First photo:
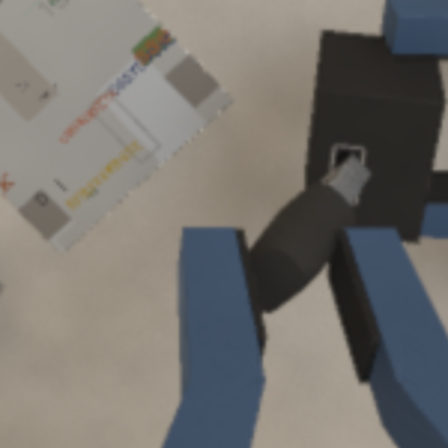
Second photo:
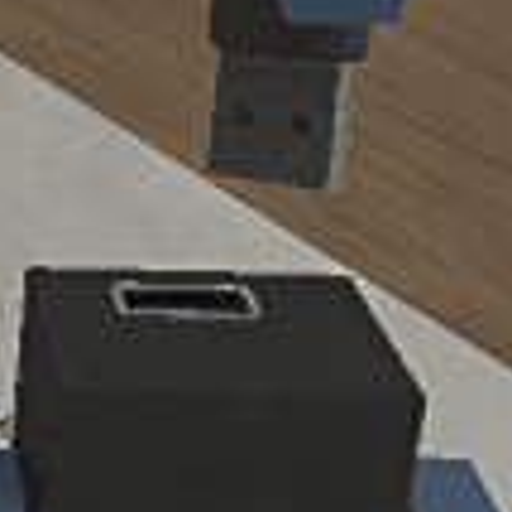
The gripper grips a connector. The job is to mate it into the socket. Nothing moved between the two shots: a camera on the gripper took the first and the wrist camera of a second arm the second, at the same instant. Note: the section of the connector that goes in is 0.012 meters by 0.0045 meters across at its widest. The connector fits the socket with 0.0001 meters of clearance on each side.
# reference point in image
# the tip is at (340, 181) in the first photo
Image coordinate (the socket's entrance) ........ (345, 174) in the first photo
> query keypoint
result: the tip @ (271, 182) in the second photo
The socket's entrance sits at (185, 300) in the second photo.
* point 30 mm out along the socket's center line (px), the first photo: (347, 292)
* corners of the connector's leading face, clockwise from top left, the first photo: (309, 190), (352, 153), (372, 173), (328, 209)
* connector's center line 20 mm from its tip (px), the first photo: (297, 242)
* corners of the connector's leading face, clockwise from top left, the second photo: (202, 173), (217, 173), (341, 190), (329, 191)
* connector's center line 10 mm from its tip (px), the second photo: (283, 75)
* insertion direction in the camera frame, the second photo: [-0.05, 0.94, 0.34]
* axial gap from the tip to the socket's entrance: 11.6 mm
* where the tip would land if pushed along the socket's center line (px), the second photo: (255, 292)
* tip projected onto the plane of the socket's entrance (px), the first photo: (340, 141)
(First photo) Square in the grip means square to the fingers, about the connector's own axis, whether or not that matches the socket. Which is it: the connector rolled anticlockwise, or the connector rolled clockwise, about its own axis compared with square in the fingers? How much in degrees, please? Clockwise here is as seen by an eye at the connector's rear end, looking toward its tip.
32° clockwise
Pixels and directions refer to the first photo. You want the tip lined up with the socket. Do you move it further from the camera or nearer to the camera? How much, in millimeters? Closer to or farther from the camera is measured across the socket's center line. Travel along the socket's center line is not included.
7.4 mm further
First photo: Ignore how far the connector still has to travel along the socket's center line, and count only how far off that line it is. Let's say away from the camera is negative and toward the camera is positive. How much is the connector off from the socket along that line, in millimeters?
+7.4 mm
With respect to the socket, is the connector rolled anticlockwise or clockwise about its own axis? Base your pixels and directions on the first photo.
clockwise
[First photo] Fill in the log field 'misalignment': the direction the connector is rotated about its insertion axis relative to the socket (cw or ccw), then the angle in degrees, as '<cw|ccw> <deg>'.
cw 33
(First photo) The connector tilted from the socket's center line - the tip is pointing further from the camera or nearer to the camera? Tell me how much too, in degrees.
8° further
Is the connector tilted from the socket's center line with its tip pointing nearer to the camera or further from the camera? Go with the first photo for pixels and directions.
further
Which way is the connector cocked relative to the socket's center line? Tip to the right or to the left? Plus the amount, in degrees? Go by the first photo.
19° right
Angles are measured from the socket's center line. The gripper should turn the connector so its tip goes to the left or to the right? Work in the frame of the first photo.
So the tip goes to the left.
